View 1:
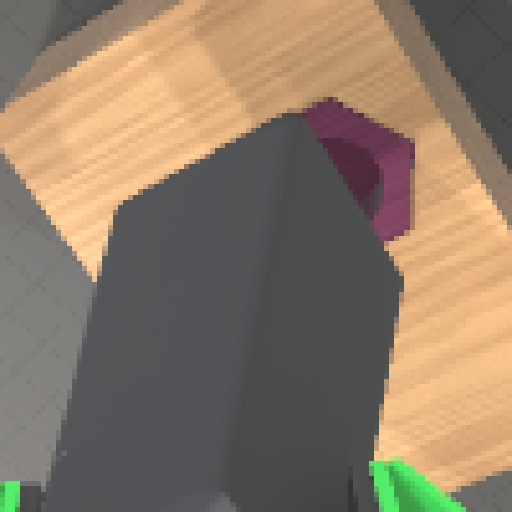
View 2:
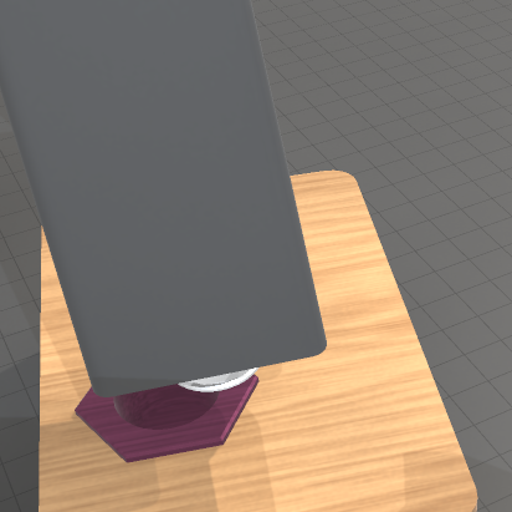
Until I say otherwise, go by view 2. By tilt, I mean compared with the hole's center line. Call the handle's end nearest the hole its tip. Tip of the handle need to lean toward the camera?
Yes
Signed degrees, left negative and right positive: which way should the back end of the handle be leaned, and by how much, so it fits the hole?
+1.9°
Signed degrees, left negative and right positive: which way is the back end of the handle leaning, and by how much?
-1.9°
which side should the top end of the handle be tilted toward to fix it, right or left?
right
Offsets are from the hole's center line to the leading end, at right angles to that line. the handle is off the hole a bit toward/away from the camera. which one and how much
toward, 4.1 mm
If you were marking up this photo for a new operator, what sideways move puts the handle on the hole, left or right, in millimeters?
Left, 8.6 mm
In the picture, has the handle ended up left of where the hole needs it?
No
